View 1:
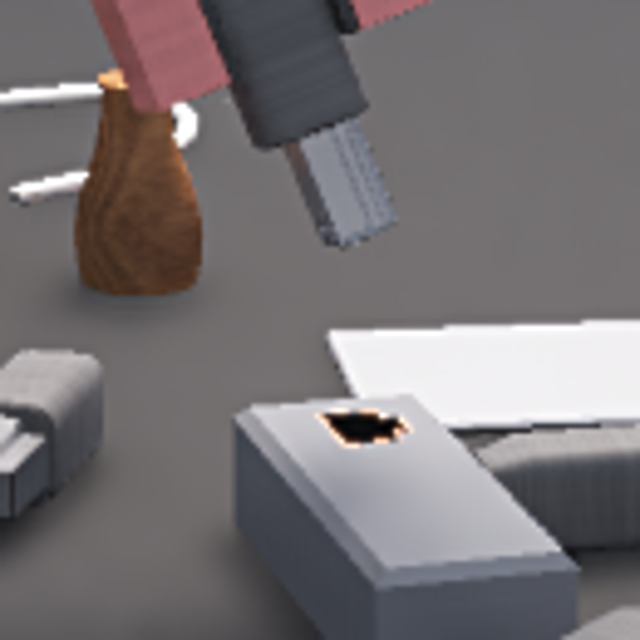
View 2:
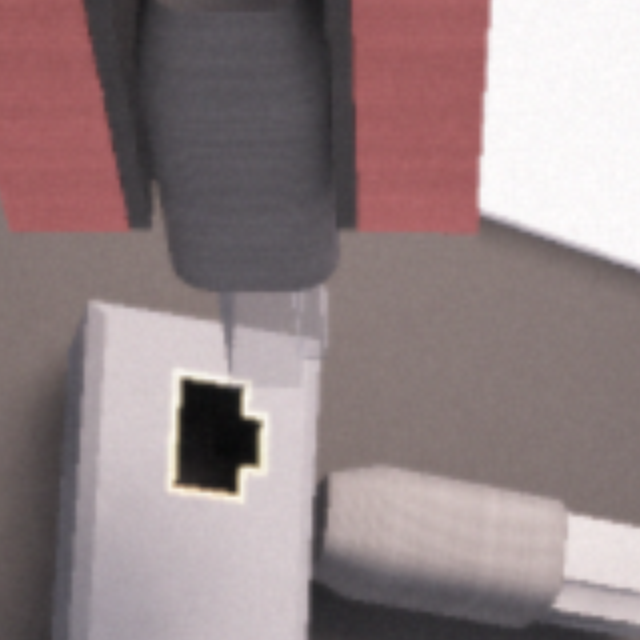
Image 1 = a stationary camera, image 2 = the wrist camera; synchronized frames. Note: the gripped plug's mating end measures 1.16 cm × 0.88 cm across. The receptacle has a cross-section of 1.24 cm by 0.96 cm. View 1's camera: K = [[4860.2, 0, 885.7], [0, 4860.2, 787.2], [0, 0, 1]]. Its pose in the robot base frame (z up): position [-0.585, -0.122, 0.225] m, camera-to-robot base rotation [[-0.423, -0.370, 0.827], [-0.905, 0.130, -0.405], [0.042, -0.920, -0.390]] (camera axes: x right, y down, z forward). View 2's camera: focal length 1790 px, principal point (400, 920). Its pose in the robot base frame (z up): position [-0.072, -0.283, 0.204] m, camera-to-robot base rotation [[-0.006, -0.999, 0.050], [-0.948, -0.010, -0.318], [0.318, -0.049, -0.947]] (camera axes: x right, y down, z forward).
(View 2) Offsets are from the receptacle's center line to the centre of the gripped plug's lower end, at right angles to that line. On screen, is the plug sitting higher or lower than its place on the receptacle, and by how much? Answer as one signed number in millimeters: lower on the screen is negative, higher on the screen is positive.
+2 mm
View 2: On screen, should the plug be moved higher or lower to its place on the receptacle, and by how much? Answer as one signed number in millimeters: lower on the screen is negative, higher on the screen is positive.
-2 mm
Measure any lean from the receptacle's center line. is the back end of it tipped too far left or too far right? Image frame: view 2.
left
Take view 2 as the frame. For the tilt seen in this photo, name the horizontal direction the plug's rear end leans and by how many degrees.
Left, 17.7°
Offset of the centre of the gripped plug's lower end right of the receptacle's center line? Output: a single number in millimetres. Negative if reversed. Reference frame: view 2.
0
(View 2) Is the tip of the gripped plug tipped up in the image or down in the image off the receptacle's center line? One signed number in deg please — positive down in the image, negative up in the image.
15.7
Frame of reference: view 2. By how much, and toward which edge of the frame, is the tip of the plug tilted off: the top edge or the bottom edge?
15.7° toward the bottom edge
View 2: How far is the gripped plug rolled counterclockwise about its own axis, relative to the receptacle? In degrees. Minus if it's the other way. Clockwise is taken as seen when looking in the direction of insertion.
0.0
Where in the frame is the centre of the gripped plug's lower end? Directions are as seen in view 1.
(356, 237)
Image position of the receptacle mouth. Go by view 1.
(359, 427)
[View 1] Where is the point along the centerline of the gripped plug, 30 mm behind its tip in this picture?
(267, 19)
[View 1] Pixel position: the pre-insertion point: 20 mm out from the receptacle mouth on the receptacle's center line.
(359, 280)
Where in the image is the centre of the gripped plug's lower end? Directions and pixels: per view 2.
(268, 338)
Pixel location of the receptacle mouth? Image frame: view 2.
(209, 436)
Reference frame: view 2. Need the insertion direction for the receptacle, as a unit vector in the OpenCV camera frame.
[-0.32, 0.05, 0.95]
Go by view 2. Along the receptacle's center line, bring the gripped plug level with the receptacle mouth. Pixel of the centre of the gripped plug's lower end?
(209, 421)
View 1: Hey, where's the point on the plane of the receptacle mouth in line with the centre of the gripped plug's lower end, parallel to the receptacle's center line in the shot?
(356, 423)
